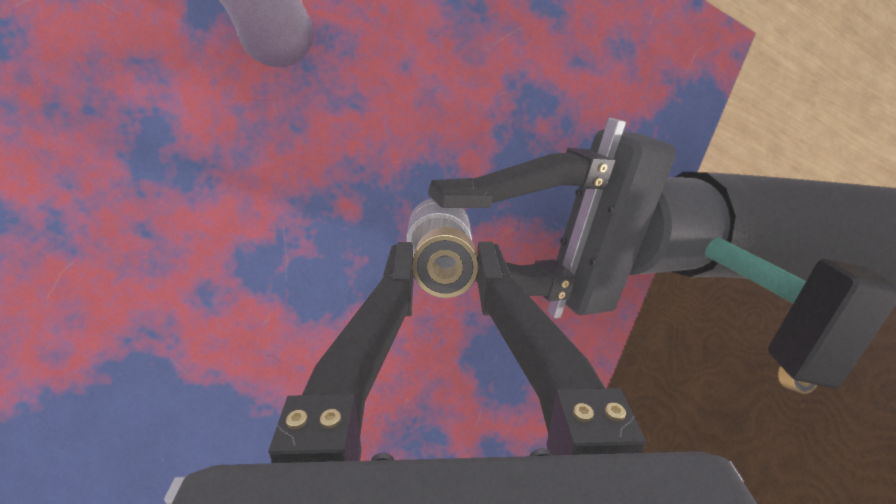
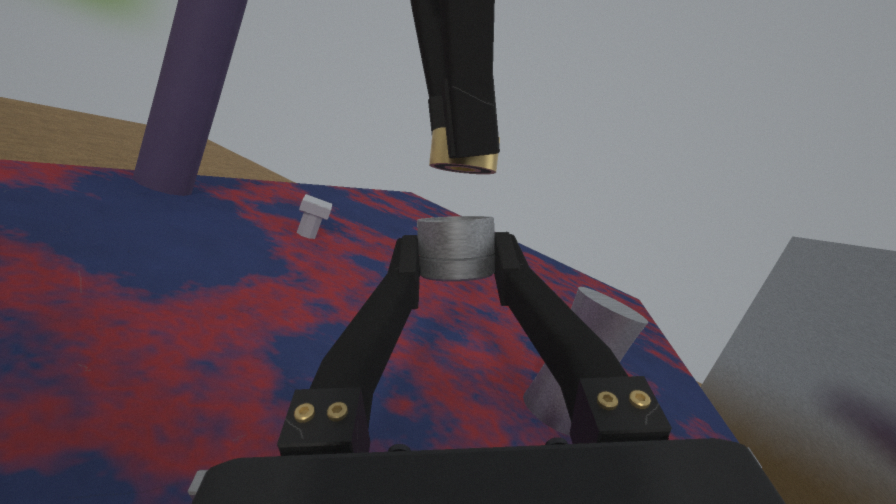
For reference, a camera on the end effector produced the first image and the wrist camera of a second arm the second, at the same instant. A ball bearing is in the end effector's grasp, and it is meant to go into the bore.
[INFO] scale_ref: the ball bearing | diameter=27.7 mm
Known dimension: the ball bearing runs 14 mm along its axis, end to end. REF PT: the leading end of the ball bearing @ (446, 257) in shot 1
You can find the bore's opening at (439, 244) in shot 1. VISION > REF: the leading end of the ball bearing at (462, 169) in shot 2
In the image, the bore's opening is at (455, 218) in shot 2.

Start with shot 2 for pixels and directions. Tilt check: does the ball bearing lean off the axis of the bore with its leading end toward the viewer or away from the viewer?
Toward
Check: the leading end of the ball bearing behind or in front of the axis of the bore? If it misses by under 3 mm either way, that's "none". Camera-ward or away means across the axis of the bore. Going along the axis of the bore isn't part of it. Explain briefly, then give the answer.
Shot 2: leading end at (462, 169), bore at (455, 218)
Shot 1: leading end at (446, 257), bore at (439, 244)
Let g be the gap along the axis, d the offset away from shot 2's camera, and s the offset to the right in shot 2
s ≈ 3.6 mm
In shot 2 it looks 20.0 mm out along the axis: 1.0 g + 0.05 d = 20.0
In shot 1 it looks 3.1 mm across the axis (right is positive): -0.98 d + 0.2 s = 3.1
Solving: g = 20.1 mm, d = -2.4 mm
=> none
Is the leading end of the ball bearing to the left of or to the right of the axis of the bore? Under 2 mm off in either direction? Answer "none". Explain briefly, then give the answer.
Leading end at (462, 169), bore at (455, 218)
Gap along the axis ≈ 20.1 mm
Pushed straight in, it lands at (464, 218)
Its miss has a component of 8.5 px to the right
Scale that way ≈ 2.4 px/mm
Offset = 8.5 / 2.4 = 3.5 mm
=> Right
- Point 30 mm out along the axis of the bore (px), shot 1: (439, 273)
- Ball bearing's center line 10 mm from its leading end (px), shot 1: (445, 264)
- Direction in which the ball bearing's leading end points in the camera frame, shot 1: [0.02, -0.29, 0.96]
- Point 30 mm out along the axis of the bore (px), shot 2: (453, 145)
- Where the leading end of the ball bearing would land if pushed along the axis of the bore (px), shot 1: (445, 238)
